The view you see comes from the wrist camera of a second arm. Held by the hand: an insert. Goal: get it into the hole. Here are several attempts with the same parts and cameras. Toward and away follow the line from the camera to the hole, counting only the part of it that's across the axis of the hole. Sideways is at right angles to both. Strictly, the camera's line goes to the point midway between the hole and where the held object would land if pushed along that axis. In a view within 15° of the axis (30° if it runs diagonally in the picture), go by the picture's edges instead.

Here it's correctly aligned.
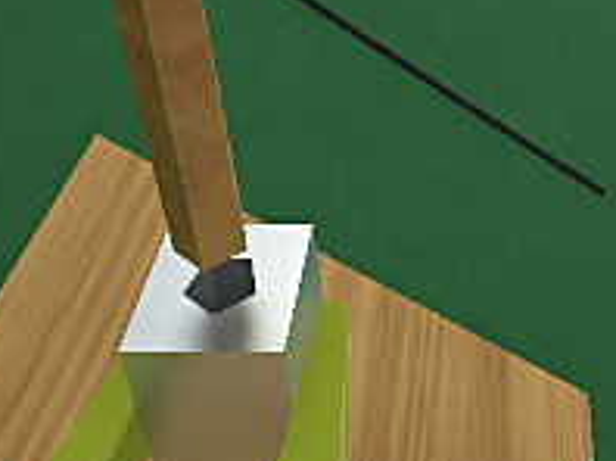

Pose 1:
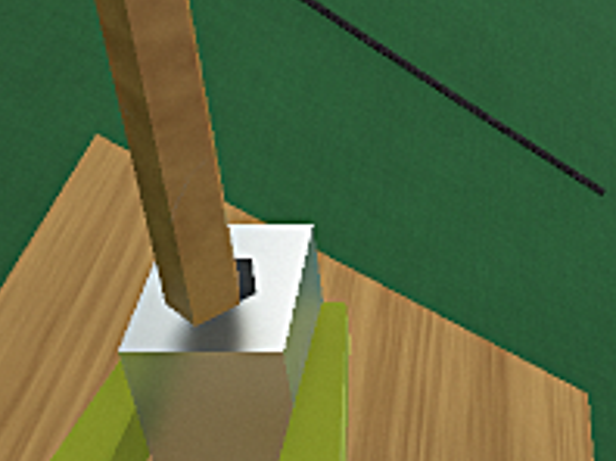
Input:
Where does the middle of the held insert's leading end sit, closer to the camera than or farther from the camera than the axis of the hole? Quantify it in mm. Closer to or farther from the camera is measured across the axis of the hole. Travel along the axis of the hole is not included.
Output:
closer, 3.7 mm
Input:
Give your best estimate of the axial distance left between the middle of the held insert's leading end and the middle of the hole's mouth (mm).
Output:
3.1 mm

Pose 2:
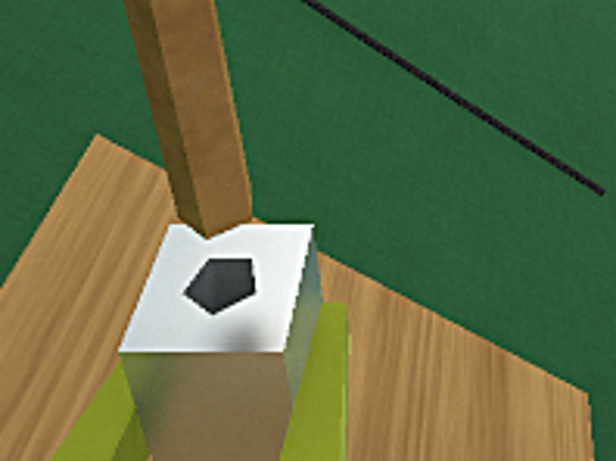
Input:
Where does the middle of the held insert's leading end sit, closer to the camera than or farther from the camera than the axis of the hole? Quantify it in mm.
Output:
closer, 0.6 mm
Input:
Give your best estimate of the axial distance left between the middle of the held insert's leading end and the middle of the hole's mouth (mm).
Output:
12.3 mm

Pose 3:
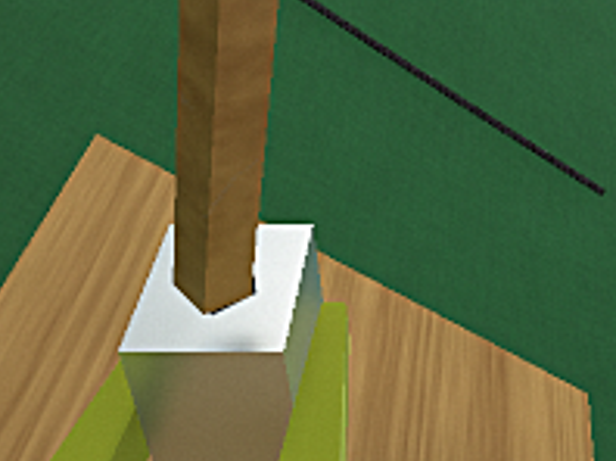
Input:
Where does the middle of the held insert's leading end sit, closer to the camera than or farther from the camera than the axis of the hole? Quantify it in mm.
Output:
closer, 6.3 mm
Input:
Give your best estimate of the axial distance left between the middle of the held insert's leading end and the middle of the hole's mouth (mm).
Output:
7.6 mm

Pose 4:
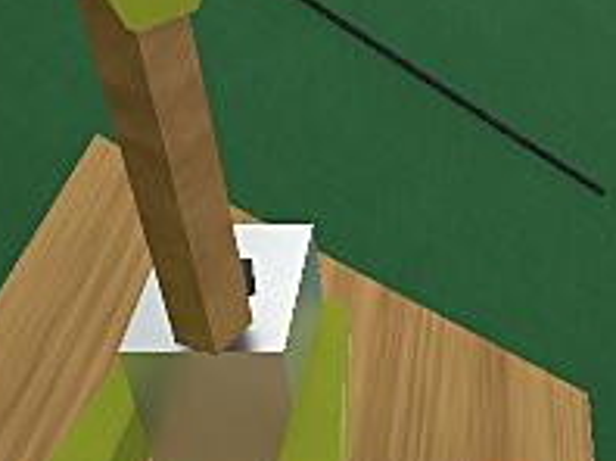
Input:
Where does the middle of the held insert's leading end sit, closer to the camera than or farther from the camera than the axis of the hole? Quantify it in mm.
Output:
closer, 6.6 mm
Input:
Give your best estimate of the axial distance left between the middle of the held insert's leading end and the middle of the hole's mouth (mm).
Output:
1.5 mm

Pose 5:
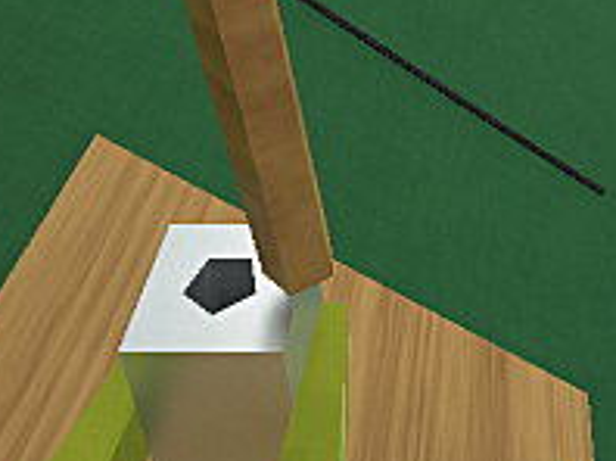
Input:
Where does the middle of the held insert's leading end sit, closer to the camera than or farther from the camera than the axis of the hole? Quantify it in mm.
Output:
closer, 3.9 mm
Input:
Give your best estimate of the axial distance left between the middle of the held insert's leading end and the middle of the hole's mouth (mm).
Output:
3.8 mm

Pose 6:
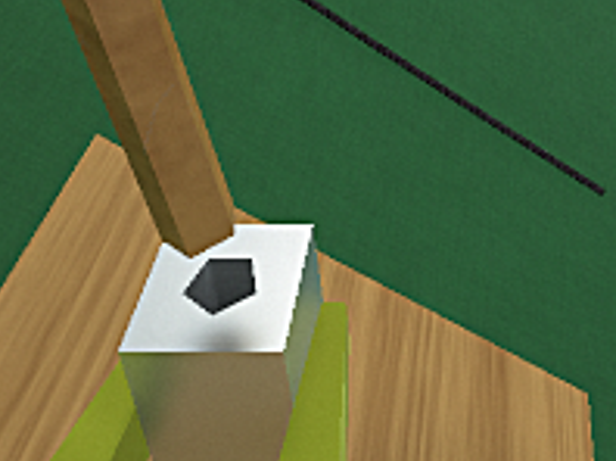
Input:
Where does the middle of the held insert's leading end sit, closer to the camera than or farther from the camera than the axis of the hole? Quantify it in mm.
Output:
closer, 1.2 mm
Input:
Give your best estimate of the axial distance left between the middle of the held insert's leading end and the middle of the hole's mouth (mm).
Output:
10.9 mm

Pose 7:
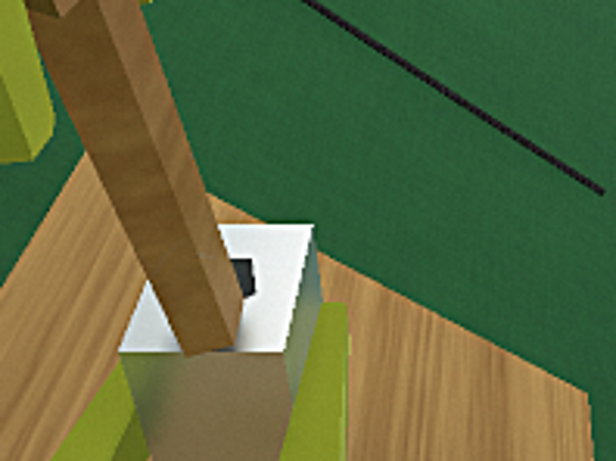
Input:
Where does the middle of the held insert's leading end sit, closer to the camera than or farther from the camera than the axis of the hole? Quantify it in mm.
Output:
closer, 5.8 mm
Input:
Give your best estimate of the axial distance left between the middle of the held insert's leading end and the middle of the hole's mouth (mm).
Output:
1.0 mm
